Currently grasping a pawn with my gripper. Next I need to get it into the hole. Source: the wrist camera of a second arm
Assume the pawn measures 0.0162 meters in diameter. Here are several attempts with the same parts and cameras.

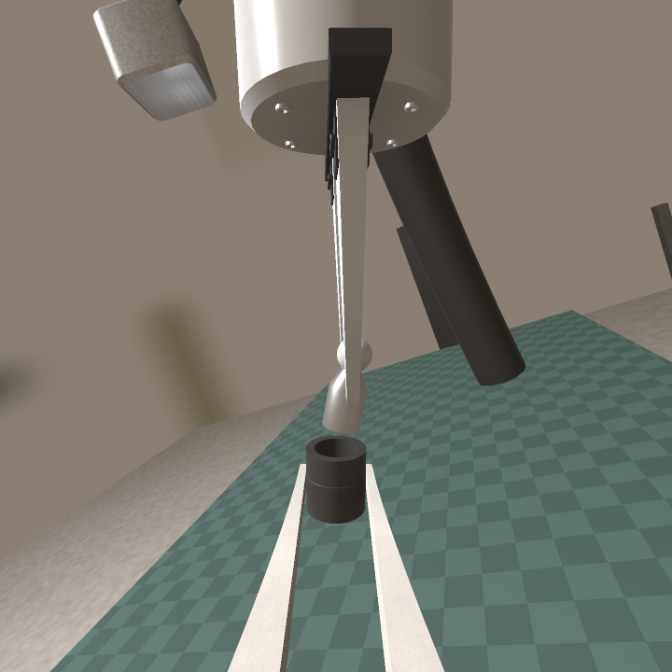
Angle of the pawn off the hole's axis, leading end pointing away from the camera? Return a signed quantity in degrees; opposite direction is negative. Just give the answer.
2.0
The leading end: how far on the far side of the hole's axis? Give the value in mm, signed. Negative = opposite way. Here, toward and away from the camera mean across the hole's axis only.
-2.5
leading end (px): [340, 426]
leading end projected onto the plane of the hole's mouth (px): [340, 449]
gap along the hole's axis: 10.5 mm

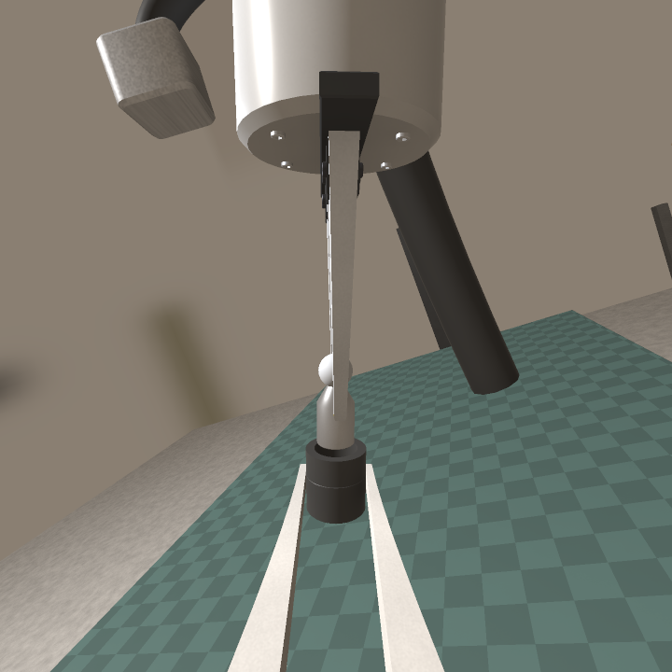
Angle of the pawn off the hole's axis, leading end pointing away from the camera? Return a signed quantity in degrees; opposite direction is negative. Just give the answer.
0.1
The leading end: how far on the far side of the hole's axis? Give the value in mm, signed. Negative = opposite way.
0.0
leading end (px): [335, 442]
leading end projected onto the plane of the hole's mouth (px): [335, 447]
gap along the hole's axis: 2.4 mm

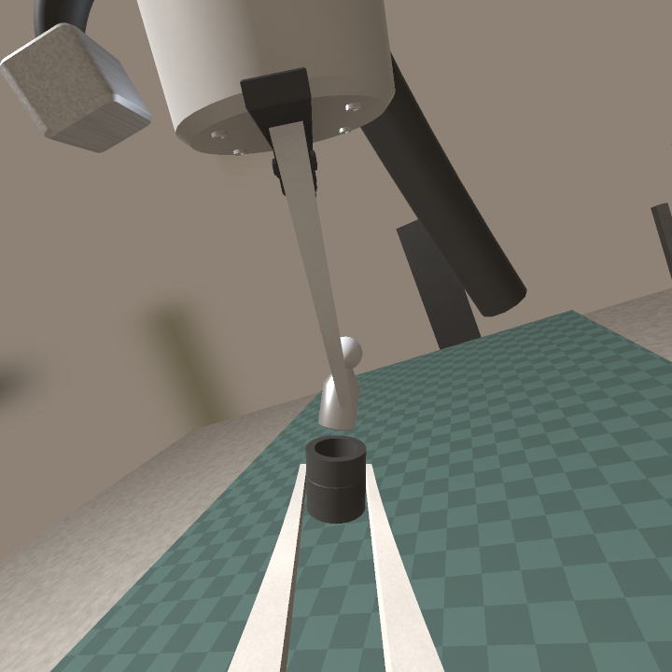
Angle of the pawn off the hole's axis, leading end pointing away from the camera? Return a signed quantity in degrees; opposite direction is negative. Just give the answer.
-8.1
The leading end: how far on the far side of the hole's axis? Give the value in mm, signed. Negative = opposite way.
1.8
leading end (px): [336, 425]
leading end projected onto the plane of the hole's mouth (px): [336, 445]
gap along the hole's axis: 9.1 mm

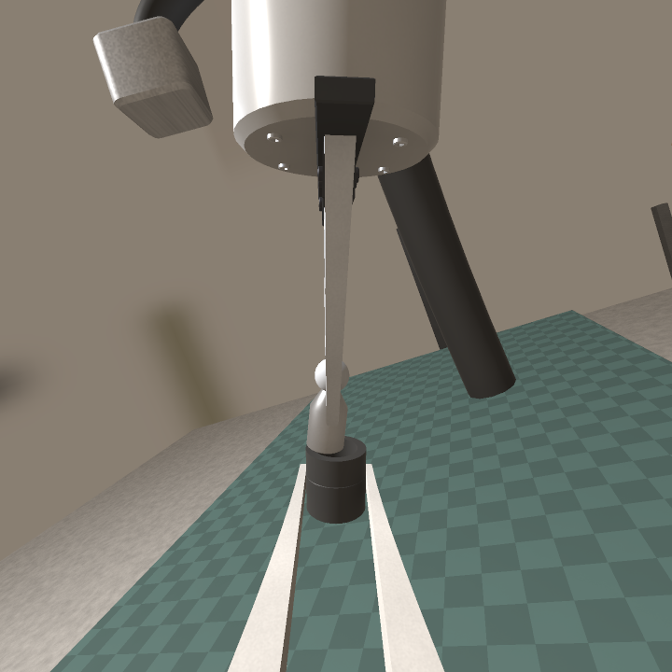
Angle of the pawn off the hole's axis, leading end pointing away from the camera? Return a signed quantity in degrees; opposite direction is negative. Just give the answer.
3.5
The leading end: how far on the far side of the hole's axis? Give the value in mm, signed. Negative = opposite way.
0.1
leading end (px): [325, 445]
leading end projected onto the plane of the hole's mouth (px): [325, 447]
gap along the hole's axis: 1.0 mm

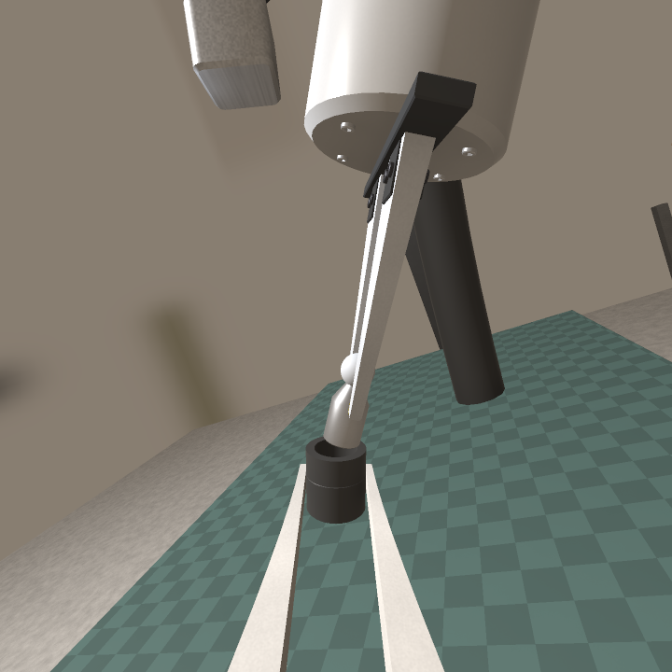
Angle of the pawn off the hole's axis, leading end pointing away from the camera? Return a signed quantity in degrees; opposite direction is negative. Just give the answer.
1.5
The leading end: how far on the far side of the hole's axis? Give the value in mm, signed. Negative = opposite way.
0.0
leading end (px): [341, 439]
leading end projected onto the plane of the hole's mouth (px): [341, 447]
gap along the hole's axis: 3.4 mm

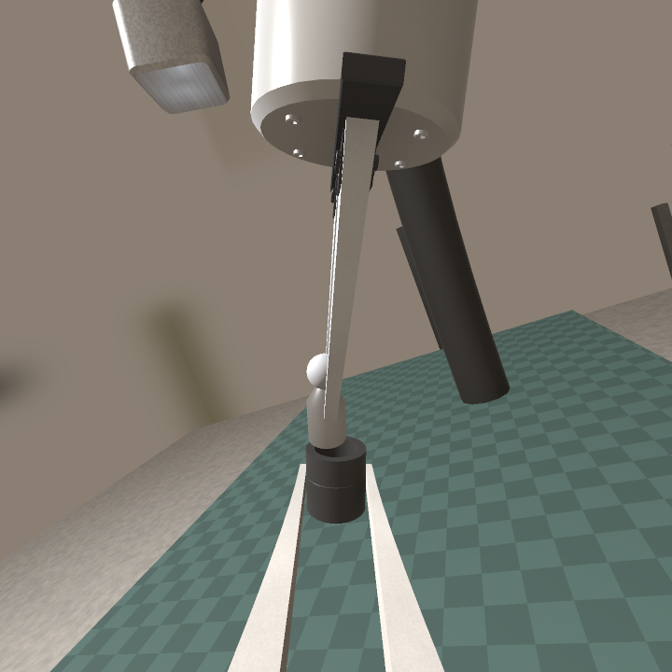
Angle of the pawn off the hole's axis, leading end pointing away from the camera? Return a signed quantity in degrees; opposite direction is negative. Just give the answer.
12.3
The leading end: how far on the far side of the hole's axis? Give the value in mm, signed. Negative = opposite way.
-0.2
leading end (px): [327, 437]
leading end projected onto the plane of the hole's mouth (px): [327, 447]
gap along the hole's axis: 4.4 mm

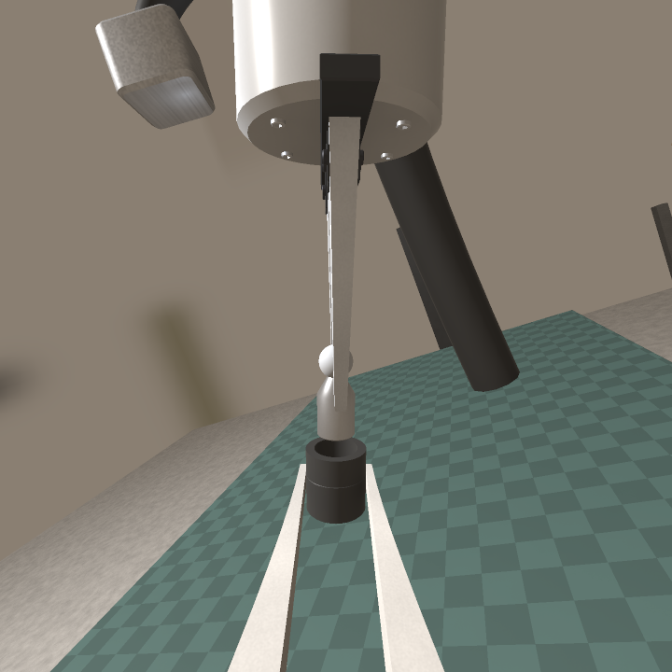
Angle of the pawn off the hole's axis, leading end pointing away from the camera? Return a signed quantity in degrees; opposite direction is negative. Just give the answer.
0.0
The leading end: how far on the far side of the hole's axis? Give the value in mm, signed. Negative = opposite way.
0.0
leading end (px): [335, 433]
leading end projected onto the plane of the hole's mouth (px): [335, 447]
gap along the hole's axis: 6.3 mm

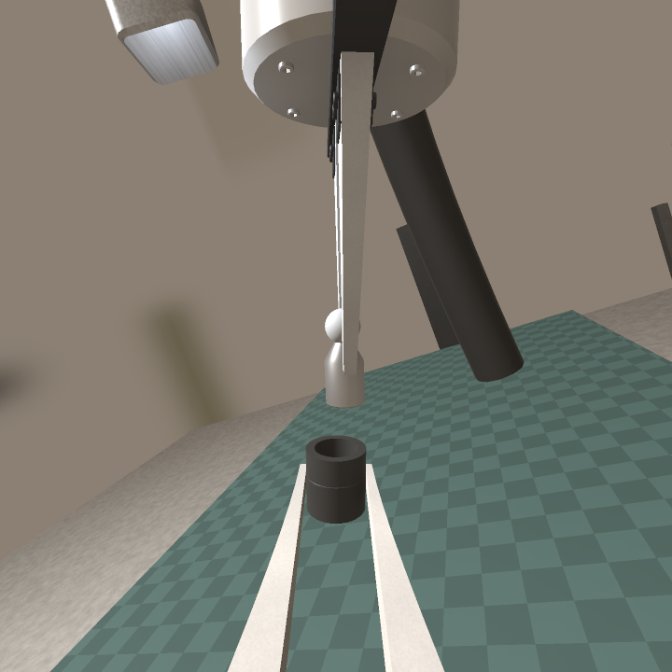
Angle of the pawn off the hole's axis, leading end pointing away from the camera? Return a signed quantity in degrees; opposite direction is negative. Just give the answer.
-0.8
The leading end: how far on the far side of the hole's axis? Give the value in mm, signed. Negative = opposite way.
-3.8
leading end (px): [345, 402]
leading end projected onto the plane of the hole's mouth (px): [345, 451]
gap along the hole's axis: 21.6 mm
